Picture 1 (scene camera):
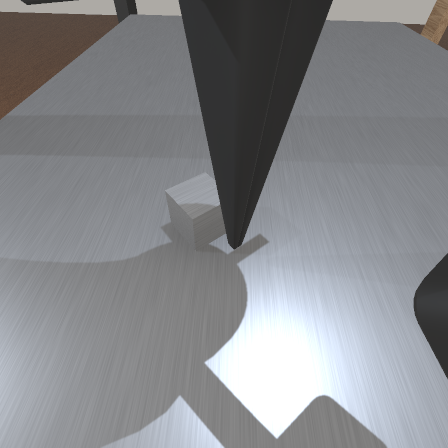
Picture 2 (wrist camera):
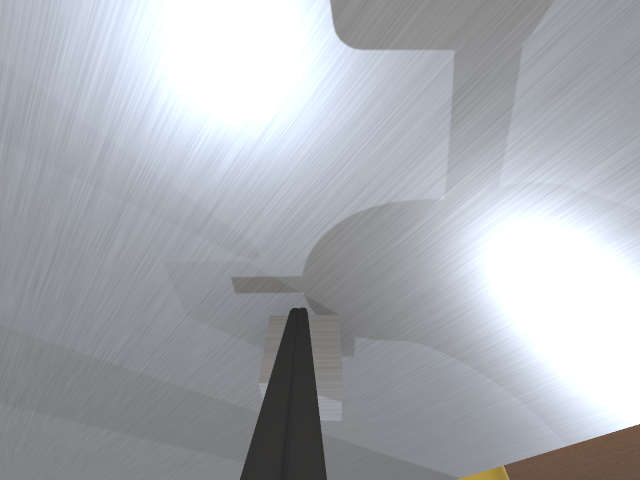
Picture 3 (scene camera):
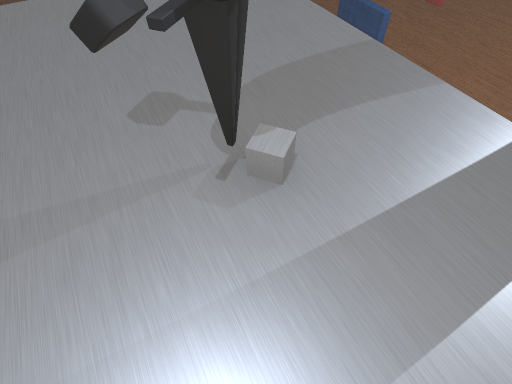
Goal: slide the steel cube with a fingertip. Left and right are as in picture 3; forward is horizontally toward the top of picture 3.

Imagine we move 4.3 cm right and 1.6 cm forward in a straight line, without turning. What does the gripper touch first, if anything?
The steel cube
